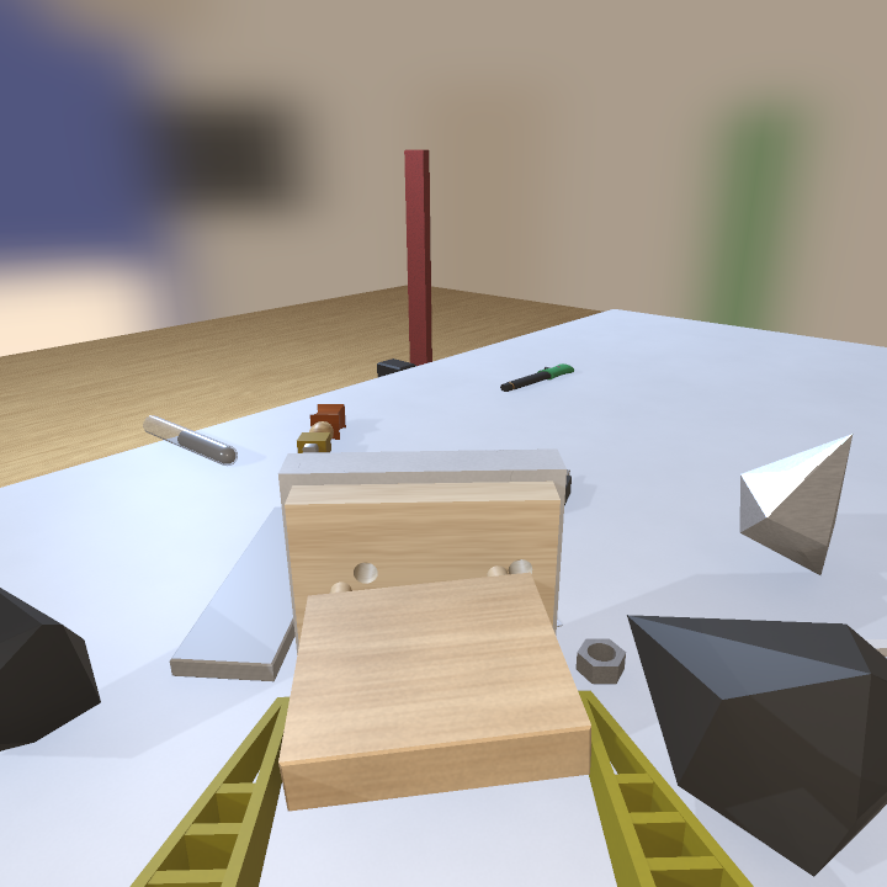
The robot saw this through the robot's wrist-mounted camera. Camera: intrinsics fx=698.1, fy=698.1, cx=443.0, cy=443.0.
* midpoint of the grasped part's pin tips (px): (419, 581)
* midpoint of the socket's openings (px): (443, 571)
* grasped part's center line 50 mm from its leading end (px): (437, 753)
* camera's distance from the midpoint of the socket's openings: 15.7 cm
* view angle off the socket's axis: 32°
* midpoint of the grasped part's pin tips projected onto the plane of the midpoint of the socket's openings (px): (419, 577)
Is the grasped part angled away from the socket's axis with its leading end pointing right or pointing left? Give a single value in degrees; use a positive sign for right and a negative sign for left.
-4
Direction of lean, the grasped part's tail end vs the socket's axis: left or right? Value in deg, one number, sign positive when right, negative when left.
4
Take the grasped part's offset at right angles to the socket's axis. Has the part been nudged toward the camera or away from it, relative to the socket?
Away from it
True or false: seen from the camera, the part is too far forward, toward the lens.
False
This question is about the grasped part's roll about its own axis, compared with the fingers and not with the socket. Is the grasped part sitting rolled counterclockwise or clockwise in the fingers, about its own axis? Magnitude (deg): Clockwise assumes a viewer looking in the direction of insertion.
counterclockwise, 3°
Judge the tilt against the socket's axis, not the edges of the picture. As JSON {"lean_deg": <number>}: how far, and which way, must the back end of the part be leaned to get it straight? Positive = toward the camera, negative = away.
{"lean_deg": -2}
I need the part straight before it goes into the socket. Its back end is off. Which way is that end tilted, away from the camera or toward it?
Toward the camera.
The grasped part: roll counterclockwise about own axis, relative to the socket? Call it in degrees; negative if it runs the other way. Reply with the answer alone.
3
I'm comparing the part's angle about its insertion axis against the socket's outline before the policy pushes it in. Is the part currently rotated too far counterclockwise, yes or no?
Yes.
